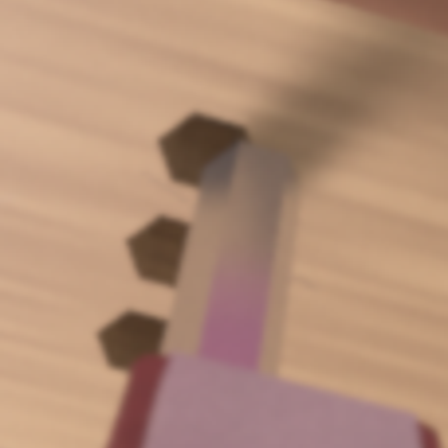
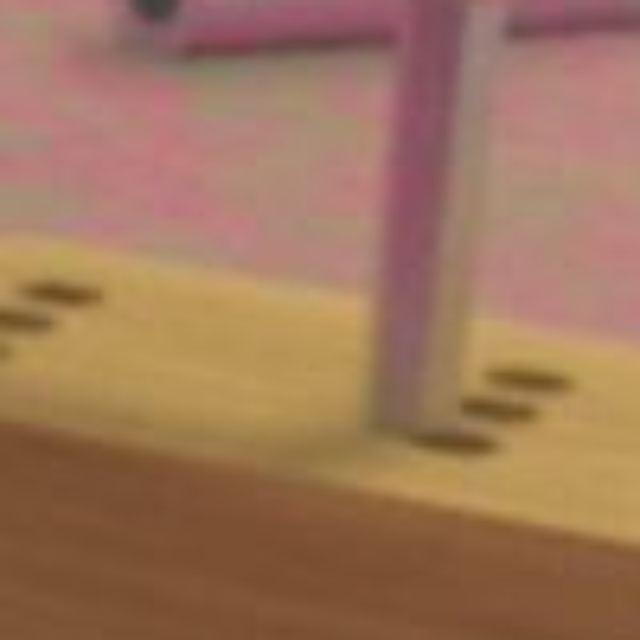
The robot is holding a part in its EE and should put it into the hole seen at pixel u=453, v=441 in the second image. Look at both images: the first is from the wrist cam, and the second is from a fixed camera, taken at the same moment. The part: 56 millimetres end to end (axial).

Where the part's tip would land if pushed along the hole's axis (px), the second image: [405, 429]

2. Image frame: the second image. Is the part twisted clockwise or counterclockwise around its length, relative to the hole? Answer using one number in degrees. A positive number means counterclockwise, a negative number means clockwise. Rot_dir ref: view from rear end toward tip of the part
0.5

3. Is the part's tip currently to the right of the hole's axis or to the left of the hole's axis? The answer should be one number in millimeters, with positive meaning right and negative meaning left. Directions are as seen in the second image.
-3.6

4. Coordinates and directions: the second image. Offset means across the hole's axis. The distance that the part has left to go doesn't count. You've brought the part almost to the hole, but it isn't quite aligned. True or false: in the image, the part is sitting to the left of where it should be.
True
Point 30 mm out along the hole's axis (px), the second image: [500, 48]
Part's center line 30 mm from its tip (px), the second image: [449, 36]
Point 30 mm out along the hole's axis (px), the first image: [141, 437]
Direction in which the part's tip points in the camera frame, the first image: [0.02, -0.49, 0.87]
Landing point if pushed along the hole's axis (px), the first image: [253, 177]
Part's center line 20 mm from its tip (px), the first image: [222, 350]
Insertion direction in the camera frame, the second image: [-0.07, 0.96, 0.26]
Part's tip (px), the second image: [406, 426]
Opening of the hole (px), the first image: [207, 154]

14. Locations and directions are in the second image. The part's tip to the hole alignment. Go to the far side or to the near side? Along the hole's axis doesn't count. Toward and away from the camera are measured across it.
Near side

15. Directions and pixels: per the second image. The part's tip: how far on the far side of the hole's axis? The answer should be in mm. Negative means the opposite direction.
1.9
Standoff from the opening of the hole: 0.2 mm
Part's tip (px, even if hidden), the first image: [253, 178]
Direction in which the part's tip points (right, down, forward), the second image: [-0.07, 0.96, 0.27]
